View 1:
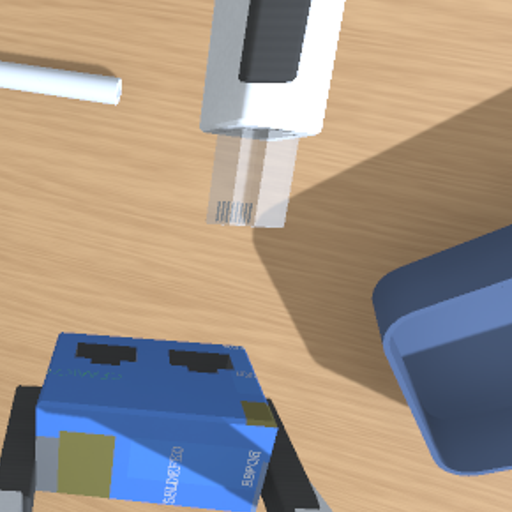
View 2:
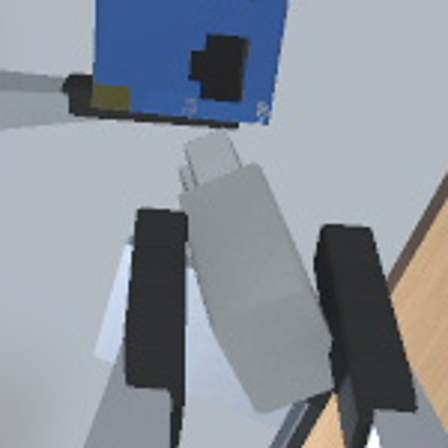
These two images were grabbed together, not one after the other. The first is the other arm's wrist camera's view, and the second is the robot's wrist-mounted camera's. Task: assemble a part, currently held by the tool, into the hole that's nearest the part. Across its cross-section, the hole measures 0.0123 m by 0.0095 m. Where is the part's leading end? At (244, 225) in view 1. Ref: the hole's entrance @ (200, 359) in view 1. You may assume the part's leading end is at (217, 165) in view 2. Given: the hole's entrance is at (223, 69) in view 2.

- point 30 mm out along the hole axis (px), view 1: (227, 204)
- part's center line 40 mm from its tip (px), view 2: (279, 345)
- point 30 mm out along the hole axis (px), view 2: (220, 156)
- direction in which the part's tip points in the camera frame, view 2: [-0.09, -0.56, 0.82]
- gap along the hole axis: 26.5 mm
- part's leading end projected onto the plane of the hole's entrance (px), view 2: (221, 87)
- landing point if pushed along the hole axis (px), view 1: (218, 361)
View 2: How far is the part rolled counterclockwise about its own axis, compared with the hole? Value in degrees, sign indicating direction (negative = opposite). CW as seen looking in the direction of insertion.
28
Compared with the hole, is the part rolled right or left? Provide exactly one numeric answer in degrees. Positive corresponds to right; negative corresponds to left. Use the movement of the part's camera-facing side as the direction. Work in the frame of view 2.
-28
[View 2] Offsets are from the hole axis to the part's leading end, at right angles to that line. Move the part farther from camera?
No
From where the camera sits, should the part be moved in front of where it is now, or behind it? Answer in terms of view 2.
in front
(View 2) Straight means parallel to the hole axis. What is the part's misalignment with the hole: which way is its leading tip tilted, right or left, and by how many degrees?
Left, 12 degrees
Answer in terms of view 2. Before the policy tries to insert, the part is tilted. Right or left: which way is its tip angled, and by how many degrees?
Left, 12 degrees
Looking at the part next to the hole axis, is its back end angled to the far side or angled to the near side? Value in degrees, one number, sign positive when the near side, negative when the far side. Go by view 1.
-11
